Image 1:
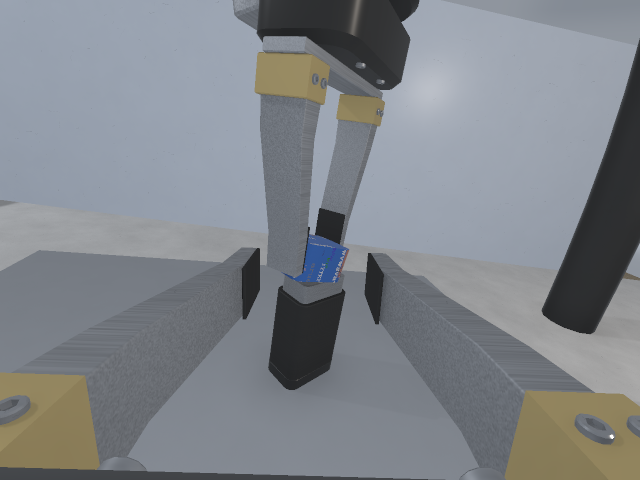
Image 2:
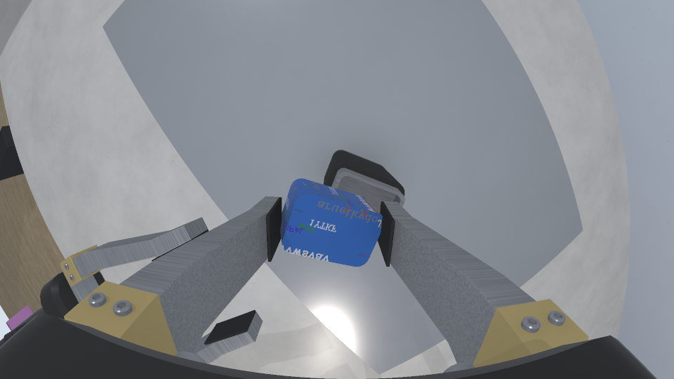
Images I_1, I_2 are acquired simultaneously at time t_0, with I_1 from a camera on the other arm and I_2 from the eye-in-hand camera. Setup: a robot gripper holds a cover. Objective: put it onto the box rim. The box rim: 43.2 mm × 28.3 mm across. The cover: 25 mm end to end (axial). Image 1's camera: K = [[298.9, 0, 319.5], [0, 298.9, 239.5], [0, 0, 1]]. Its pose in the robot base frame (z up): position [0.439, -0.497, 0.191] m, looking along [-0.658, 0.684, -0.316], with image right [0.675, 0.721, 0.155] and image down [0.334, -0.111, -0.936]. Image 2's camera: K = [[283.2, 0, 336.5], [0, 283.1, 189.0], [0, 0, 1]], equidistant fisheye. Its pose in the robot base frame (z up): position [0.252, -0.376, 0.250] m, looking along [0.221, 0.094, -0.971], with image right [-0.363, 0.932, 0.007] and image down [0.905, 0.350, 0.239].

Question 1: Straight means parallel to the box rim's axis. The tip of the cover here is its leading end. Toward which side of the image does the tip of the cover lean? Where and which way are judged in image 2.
Left
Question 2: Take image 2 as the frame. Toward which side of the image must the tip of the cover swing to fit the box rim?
Right
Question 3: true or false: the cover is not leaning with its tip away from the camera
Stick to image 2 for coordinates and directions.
true
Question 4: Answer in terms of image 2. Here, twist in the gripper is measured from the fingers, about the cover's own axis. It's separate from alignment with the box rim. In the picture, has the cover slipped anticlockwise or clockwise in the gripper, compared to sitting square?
clockwise
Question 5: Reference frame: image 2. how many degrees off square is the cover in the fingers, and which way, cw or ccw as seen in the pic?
19° cw
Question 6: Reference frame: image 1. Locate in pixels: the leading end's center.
(304, 273)
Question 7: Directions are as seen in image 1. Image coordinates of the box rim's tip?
(315, 273)
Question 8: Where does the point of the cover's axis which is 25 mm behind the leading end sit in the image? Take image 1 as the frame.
(316, 239)
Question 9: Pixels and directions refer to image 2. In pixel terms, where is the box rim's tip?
(365, 204)
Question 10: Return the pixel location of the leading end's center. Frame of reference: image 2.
(324, 213)
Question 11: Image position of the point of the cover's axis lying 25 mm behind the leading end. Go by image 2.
(334, 233)
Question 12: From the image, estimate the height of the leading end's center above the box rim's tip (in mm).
9.8 mm
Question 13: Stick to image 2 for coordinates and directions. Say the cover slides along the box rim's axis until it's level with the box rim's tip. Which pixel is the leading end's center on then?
(325, 207)
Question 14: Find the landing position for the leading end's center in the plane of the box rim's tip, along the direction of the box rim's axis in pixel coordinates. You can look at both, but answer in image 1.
(303, 285)
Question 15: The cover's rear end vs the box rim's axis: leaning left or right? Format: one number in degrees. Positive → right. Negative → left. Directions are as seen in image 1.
10
